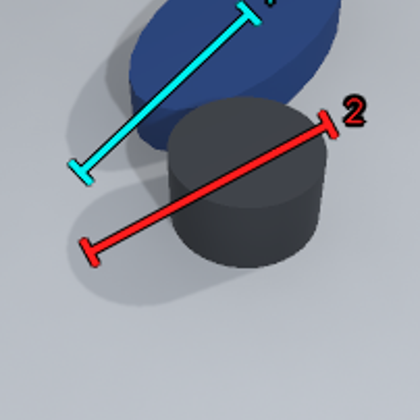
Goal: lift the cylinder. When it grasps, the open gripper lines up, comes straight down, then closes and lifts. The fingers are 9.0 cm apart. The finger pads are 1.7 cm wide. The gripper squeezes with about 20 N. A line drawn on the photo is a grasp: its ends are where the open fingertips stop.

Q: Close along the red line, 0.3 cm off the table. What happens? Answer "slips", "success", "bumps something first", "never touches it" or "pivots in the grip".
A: success
